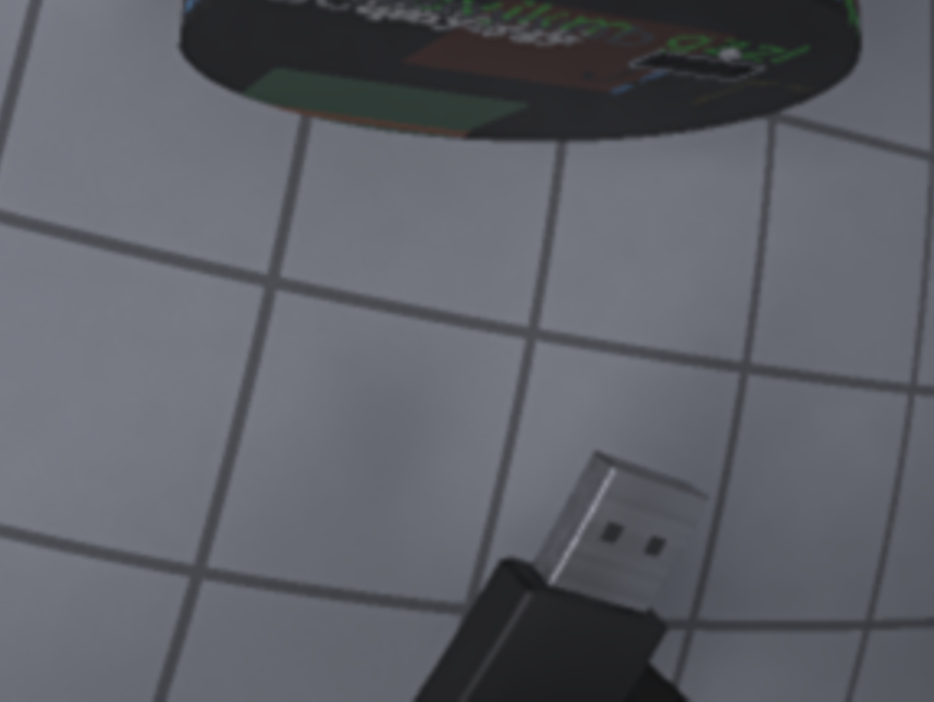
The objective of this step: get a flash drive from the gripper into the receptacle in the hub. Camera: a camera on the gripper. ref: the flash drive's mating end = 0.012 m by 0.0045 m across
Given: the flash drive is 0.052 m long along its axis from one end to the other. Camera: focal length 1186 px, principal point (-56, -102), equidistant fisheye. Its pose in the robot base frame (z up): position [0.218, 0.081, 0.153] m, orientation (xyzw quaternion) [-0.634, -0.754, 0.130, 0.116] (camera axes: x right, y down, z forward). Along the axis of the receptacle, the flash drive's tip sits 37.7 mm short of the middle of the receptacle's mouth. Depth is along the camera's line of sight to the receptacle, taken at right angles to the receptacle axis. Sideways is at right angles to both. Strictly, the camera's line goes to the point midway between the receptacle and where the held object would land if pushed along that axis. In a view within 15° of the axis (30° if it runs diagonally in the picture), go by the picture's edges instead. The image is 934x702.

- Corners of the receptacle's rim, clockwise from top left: (630, 64), (659, 51), (763, 67), (732, 79)
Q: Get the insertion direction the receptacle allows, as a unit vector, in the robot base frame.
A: [-1.00, 0.00, 0.00]
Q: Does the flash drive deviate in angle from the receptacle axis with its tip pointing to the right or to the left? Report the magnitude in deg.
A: 21.1 deg right
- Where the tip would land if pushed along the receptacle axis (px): (679, 63)
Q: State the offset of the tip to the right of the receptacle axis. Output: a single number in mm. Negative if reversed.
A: -1.9
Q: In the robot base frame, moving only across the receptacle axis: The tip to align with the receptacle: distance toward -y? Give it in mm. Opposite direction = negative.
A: -2.2
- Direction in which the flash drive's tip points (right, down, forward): [0.42, -0.91, 0.06]
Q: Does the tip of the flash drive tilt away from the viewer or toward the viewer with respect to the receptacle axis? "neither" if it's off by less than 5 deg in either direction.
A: neither
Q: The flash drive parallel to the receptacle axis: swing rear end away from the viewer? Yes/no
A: No
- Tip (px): (653, 473)
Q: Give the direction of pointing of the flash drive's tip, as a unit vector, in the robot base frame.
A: [-0.93, 0.26, 0.26]
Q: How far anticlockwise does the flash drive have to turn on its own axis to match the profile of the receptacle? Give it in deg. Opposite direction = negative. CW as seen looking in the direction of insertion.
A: 0.0
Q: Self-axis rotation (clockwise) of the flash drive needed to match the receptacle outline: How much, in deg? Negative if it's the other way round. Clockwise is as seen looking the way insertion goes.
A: 0.0
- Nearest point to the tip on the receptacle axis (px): (673, 473)
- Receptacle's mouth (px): (698, 66)
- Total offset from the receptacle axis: 2.2 mm
